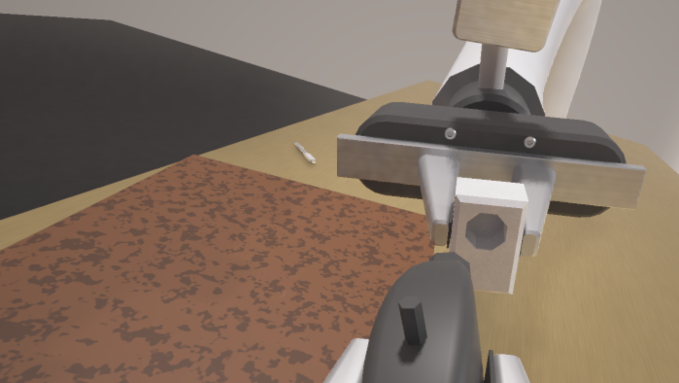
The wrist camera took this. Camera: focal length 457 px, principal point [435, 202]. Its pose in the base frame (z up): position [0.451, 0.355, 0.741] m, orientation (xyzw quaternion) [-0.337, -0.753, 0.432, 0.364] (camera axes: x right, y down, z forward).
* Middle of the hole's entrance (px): [486, 231]
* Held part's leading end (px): [447, 271]
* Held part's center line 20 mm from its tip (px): [440, 325]
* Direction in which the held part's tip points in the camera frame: [0.10, -0.42, 0.90]
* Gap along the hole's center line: 24.9 mm
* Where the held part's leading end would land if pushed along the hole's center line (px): [452, 226]
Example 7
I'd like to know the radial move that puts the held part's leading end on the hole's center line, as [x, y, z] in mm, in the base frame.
[-4.7, 8.9, 1.1]
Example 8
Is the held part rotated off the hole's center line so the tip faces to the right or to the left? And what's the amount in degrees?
Right, 2 degrees
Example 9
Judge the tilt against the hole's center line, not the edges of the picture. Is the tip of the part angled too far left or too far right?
Too far right
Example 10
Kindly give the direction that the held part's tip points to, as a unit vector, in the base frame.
[-0.89, -0.45, 0.08]
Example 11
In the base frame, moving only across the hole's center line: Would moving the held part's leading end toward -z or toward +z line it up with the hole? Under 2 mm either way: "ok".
ok
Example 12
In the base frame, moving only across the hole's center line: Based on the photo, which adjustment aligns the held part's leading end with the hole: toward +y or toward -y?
+y
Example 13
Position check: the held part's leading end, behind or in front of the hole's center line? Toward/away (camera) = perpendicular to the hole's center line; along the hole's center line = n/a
In front
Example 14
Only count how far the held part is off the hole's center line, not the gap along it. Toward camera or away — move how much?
1.6 mm away from the camera.
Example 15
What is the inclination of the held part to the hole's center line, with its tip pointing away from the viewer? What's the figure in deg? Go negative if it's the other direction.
-2
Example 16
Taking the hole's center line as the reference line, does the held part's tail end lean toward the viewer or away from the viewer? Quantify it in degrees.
Away, 2 degrees
